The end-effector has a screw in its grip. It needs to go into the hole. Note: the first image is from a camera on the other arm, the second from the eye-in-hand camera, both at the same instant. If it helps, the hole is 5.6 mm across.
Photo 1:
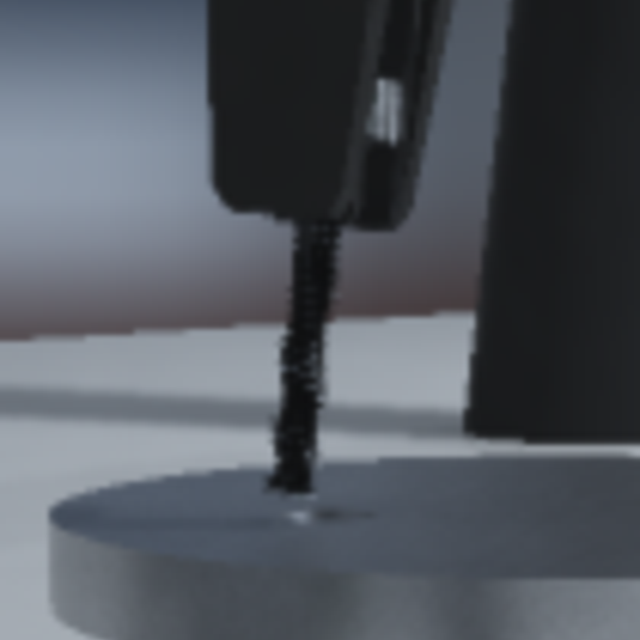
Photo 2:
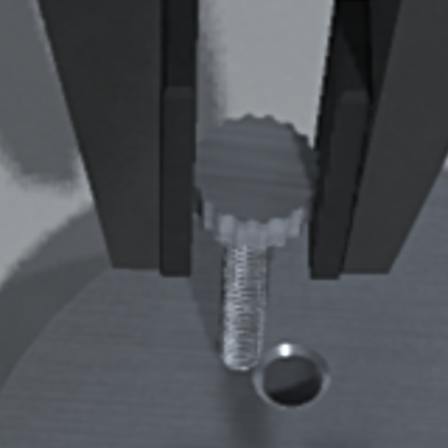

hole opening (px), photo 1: (327, 515)
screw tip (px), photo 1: (290, 494)
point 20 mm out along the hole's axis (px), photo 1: (330, 219)
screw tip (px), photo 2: (239, 351)
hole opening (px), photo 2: (291, 376)
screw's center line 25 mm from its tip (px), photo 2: (254, 185)
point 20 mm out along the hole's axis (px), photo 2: (290, 236)
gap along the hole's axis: 1.9 mm
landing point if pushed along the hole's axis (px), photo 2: (239, 363)
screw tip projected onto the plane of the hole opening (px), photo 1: (290, 522)
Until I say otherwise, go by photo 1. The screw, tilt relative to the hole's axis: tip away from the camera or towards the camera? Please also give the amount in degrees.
towards, 3°
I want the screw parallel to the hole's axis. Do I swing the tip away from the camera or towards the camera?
away
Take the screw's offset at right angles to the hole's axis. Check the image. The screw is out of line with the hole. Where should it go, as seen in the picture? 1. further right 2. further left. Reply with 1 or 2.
1
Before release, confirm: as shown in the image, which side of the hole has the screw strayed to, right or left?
Left
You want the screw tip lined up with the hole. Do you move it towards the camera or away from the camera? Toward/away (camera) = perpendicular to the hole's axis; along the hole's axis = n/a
away
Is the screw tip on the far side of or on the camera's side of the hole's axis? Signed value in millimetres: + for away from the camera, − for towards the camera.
-4.1
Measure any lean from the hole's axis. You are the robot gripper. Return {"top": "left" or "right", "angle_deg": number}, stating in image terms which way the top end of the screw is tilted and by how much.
{"top": "right", "angle_deg": 5}
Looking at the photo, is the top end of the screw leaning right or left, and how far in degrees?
Right, 5°
